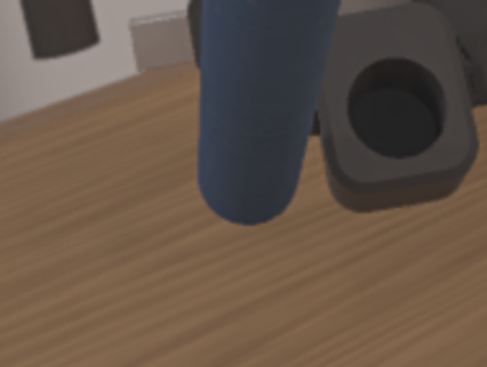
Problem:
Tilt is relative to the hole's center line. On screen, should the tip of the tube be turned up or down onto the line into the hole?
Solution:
up
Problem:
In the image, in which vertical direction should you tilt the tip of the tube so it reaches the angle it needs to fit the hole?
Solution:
Up
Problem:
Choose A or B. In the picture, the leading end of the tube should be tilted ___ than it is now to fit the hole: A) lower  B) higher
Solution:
B
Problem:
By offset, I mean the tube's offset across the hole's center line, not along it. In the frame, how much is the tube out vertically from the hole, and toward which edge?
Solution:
12.4 mm, toward the bottom edge
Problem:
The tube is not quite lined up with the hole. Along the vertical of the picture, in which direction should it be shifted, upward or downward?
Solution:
Upward
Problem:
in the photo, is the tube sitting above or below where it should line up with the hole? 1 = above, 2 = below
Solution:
2
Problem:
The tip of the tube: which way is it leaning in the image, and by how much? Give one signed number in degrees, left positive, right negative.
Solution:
6°
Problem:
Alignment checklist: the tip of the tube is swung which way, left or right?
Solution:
left
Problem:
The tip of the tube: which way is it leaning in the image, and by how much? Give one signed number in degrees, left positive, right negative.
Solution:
6°
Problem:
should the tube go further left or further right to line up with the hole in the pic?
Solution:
further right
